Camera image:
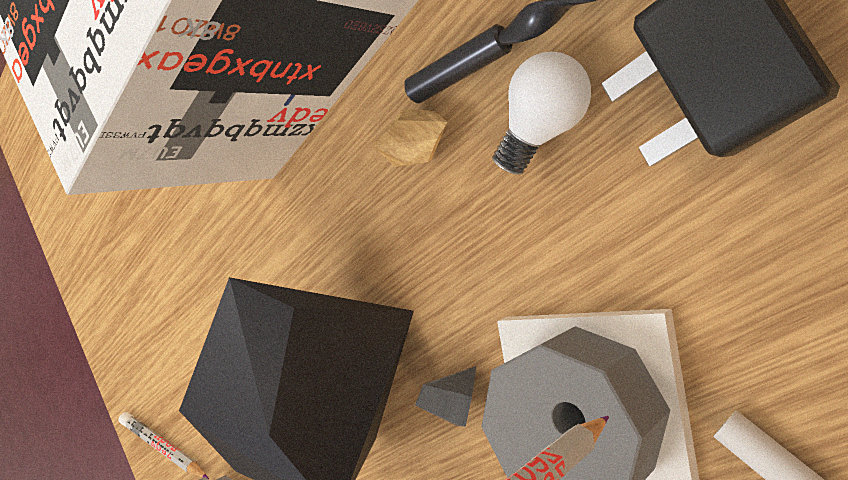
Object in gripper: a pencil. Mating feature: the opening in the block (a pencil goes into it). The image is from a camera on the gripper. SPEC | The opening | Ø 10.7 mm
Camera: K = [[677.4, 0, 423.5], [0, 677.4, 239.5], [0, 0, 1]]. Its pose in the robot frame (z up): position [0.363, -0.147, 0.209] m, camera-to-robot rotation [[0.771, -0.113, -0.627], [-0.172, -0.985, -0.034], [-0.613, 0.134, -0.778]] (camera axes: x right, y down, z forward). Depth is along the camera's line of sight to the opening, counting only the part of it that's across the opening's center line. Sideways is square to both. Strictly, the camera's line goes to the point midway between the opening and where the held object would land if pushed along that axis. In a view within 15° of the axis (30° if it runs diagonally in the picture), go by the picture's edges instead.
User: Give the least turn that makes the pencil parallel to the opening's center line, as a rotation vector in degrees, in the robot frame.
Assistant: [0, 0, 0]
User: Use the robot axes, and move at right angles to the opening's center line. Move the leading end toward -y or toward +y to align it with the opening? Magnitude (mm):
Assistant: 6.9 mm -y
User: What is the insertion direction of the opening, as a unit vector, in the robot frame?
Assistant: [0.00, 0.00, -1.00]
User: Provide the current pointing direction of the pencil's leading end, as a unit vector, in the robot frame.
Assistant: [0.00, 0.00, -1.00]
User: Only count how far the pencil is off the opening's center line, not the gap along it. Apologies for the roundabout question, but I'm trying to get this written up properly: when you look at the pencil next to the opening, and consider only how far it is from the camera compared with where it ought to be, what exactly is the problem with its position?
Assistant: It's too close to the camera
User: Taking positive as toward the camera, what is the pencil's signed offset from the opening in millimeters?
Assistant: +20.1 mm
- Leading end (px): [607, 416]
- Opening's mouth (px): [568, 420]
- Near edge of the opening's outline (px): [580, 410]
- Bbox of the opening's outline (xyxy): [551, 402, 585, 437]
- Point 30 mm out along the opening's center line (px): [516, 459]
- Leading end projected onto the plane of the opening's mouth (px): [628, 399]
